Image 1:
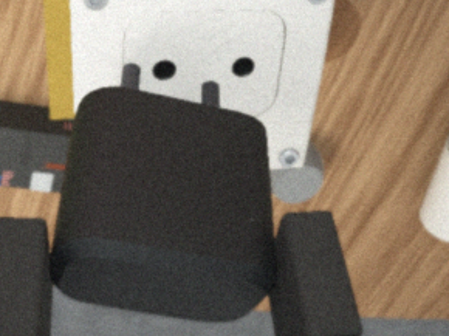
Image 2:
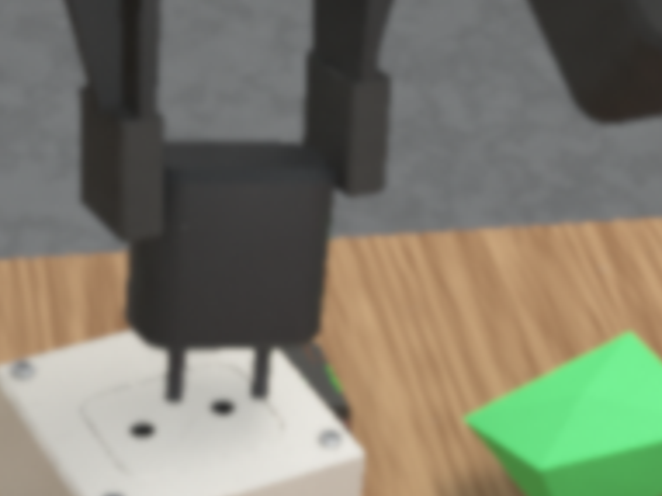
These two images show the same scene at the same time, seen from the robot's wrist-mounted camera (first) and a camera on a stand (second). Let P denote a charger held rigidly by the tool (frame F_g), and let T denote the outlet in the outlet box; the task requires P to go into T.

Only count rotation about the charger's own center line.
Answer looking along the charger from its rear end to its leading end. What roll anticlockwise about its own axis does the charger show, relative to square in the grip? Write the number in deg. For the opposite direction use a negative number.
-13
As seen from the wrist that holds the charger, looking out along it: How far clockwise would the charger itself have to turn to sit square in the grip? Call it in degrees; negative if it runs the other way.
-13
